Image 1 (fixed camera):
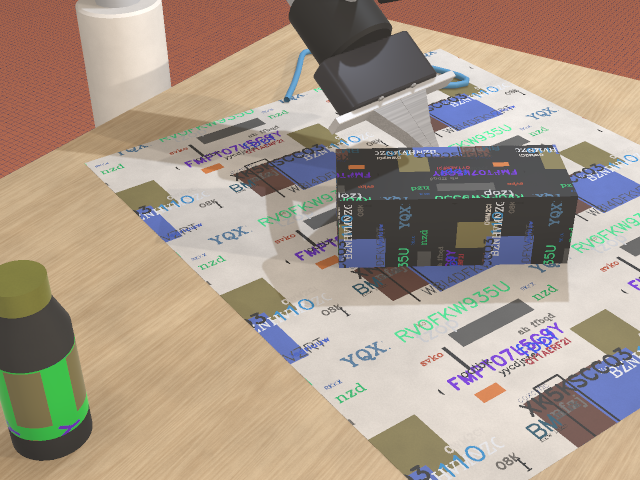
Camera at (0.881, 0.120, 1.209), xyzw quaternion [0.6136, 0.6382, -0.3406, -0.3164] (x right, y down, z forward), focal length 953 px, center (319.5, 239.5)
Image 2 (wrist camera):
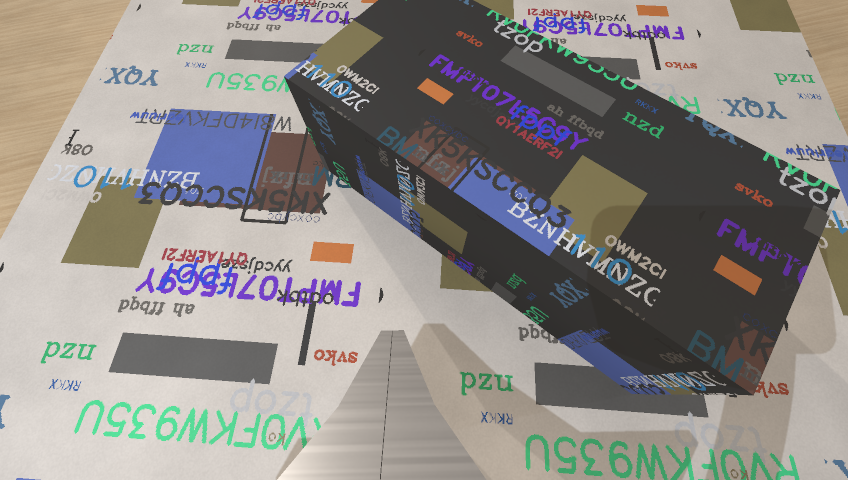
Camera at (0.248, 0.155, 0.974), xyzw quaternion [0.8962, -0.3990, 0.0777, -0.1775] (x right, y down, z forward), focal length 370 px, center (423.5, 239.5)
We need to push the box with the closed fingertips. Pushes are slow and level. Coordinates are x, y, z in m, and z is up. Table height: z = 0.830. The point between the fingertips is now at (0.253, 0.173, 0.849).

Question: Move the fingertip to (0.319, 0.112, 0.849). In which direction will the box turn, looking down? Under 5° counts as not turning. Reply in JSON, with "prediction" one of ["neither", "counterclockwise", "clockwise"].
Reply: {"prediction": "counterclockwise"}

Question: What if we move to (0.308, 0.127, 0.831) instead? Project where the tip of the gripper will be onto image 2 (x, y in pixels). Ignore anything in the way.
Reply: (584, 318)

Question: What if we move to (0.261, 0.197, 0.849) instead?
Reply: (359, 276)

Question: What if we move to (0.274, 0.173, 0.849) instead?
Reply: (437, 293)

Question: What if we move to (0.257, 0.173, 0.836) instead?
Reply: (404, 336)
